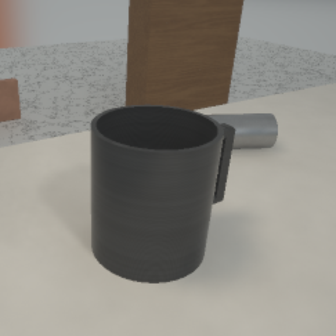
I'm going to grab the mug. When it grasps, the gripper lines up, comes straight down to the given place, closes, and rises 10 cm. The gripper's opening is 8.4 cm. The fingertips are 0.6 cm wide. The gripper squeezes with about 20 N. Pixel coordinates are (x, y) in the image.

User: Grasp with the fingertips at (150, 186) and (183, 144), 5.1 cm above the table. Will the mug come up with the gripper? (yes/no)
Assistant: yes
